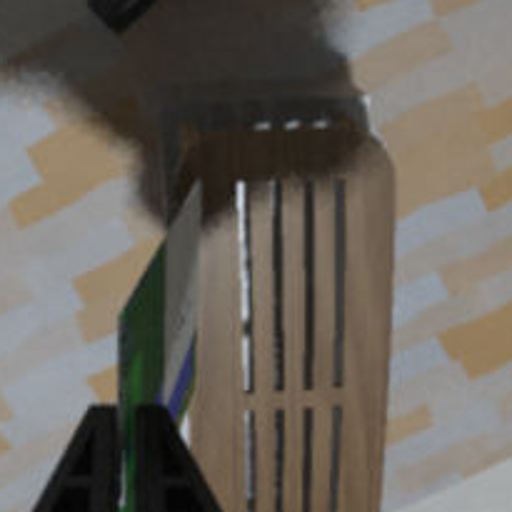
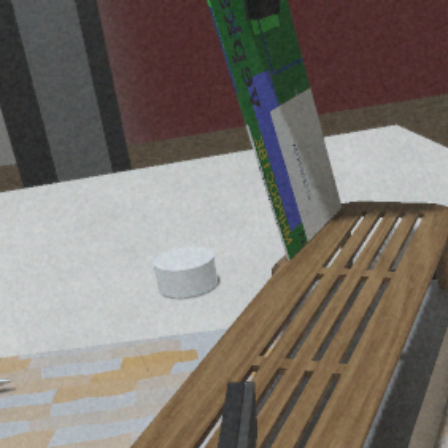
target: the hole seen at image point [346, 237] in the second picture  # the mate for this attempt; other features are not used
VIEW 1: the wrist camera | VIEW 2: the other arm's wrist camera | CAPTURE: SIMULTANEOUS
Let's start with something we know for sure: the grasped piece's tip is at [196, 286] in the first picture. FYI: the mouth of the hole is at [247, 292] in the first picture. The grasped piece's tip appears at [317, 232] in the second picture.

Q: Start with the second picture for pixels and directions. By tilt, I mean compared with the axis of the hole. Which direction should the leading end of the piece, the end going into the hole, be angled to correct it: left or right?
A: left
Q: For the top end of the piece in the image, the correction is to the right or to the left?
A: right
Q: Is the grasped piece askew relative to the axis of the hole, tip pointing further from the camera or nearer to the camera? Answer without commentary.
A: nearer
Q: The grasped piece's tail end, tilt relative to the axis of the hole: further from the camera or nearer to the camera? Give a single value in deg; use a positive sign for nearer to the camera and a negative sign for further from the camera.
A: -4
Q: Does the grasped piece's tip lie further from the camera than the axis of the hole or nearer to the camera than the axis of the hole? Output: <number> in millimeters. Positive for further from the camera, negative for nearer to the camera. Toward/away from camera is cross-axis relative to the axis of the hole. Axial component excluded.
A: 6
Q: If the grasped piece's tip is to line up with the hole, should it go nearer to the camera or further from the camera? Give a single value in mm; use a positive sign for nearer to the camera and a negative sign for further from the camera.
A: 6
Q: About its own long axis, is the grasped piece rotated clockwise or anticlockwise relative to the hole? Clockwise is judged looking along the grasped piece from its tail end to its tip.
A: clockwise
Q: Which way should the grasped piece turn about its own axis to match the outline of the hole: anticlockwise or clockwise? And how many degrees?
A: anticlockwise, 4 degrees
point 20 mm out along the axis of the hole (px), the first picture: [257, 324]
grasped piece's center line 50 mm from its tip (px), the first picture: [159, 375]
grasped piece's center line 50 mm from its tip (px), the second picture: [278, 97]
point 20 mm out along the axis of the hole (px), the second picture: [343, 184]
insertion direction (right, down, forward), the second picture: [0.07, 0.85, 0.53]
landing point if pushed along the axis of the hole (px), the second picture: [317, 233]
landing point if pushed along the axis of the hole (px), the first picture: [196, 286]
